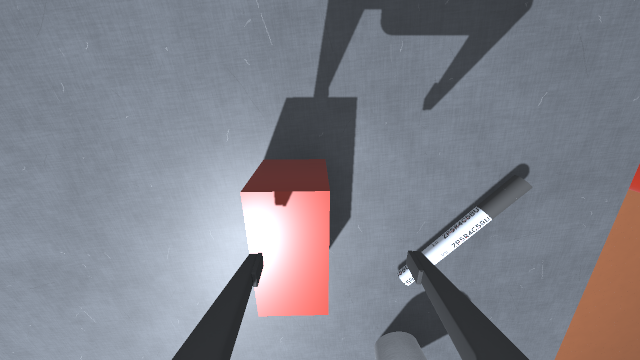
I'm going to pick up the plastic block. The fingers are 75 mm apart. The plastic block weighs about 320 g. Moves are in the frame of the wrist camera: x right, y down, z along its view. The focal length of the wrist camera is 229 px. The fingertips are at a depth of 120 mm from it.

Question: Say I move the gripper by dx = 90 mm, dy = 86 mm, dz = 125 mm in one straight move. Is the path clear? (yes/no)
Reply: no

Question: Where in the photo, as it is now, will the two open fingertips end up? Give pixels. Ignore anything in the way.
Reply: (376, 299) and (445, 297)

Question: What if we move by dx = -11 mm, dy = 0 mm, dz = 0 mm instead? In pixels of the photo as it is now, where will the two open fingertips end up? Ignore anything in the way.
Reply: (241, 258) and (384, 256)

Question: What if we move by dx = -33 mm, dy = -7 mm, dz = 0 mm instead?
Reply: (199, 245) and (343, 244)

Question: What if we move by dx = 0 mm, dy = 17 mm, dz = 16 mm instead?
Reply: (269, 278) and (396, 276)

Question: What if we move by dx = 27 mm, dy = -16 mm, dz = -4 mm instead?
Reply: (315, 229) and (462, 227)

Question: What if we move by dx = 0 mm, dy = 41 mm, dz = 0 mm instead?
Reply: (264, 337) and (407, 334)

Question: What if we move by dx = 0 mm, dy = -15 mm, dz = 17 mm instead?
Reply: (270, 222) and (396, 221)

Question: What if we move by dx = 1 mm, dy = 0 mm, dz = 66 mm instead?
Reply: (284, 230) and (377, 229)
